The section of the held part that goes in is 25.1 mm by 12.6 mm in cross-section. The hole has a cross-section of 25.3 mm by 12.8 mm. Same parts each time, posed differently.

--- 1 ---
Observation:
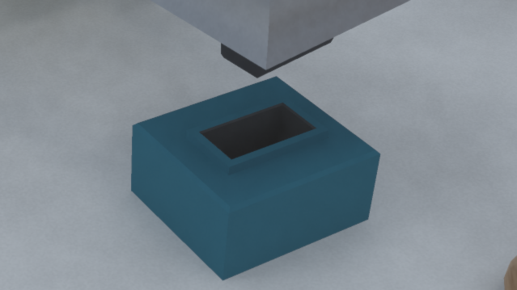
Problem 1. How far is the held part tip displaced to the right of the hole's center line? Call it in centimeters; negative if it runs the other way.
0.26
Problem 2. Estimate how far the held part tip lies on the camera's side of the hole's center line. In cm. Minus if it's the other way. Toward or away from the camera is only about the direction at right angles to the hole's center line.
-0.55
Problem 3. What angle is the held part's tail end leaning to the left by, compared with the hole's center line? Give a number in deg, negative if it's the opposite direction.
3
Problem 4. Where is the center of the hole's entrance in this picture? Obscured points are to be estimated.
(257, 130)
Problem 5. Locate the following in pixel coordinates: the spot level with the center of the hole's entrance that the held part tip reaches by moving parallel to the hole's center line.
(269, 118)

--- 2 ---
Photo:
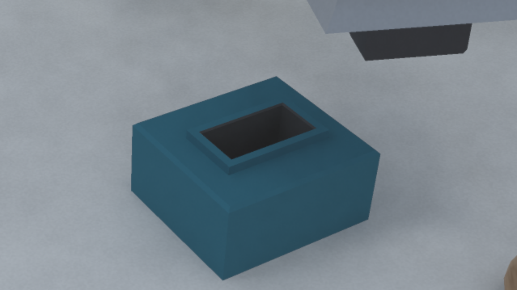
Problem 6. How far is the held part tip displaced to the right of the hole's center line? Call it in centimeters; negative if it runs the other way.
3.24
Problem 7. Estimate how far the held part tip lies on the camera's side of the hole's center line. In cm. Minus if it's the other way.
-1.13
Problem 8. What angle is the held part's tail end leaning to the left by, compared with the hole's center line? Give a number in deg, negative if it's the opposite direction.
2
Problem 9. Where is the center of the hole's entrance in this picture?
(257, 130)
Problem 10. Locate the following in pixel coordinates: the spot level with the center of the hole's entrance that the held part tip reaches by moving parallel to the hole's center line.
(391, 122)

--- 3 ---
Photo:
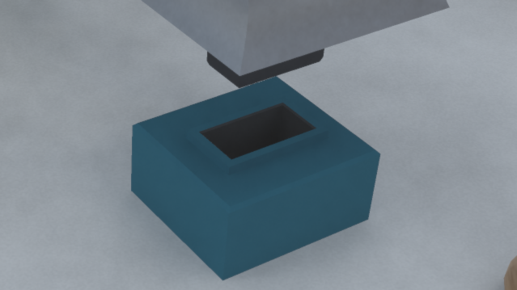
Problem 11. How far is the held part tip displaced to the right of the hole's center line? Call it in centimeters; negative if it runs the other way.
0.00
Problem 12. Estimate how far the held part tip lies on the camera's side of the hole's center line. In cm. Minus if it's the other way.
0.00
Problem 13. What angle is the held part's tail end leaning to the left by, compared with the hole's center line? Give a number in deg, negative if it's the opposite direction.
0
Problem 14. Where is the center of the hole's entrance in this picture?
(257, 130)
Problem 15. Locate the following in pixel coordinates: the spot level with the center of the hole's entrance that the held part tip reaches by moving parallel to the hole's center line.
(257, 130)

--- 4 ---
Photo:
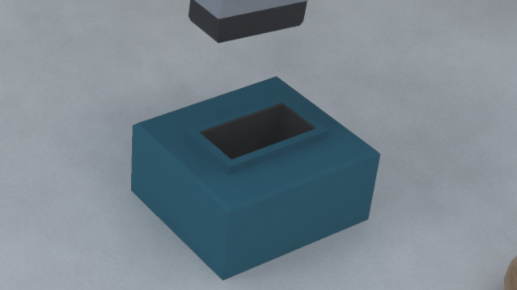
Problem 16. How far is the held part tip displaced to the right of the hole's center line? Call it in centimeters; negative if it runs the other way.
-0.55
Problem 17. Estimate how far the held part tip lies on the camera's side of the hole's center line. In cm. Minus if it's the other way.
-0.80
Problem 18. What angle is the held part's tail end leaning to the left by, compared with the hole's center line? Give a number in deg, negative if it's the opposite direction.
-3
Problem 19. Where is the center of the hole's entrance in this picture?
(257, 130)
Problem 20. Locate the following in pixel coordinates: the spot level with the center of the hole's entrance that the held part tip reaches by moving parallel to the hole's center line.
(237, 110)

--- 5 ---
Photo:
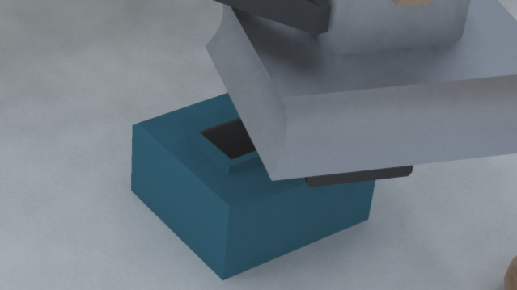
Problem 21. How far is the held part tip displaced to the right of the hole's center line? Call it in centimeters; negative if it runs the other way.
2.28
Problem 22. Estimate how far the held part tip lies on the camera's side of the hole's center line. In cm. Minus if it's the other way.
1.68
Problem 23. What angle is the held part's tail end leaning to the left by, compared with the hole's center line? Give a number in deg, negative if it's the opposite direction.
0
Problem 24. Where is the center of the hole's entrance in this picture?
(257, 130)
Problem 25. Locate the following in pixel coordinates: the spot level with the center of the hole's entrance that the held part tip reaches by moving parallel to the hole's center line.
(347, 181)

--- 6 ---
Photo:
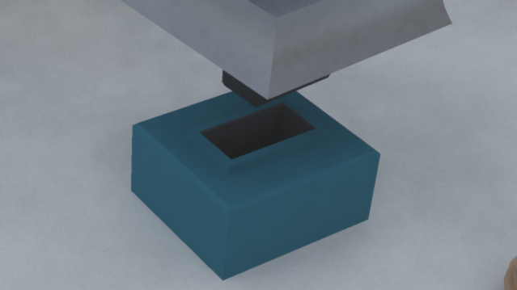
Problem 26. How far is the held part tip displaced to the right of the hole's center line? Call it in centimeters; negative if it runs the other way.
0.33
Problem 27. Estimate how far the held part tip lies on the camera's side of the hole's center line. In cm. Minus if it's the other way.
-0.90
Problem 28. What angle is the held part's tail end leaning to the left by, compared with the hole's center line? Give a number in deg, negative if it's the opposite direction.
0
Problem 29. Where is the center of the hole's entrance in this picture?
(257, 130)
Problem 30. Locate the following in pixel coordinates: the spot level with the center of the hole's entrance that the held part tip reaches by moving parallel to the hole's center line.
(273, 111)

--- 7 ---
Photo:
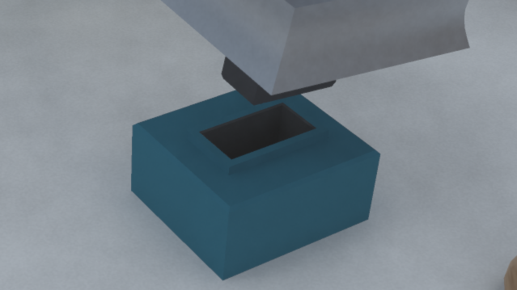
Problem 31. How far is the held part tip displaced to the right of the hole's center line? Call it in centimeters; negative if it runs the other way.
0.35
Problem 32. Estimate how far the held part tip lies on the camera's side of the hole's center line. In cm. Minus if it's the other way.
0.40
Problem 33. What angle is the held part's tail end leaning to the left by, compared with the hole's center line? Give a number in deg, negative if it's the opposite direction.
-8
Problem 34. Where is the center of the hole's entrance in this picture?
(257, 130)
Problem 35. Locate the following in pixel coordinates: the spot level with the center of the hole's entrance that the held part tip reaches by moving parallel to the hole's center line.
(271, 140)

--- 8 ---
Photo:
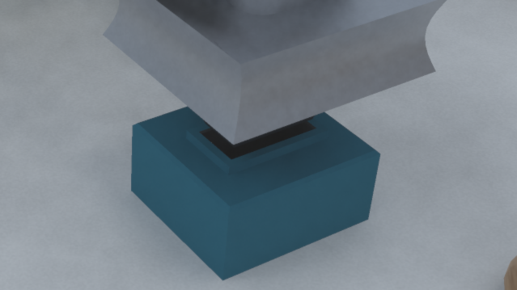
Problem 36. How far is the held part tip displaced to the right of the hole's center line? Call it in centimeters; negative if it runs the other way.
0.00
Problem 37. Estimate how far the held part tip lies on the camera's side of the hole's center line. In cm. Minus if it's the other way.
0.00
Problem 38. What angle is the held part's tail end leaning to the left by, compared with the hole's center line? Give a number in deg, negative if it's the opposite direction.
0
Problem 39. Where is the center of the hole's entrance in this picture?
(257, 130)
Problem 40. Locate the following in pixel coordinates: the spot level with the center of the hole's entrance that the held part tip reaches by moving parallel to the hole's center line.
(257, 130)
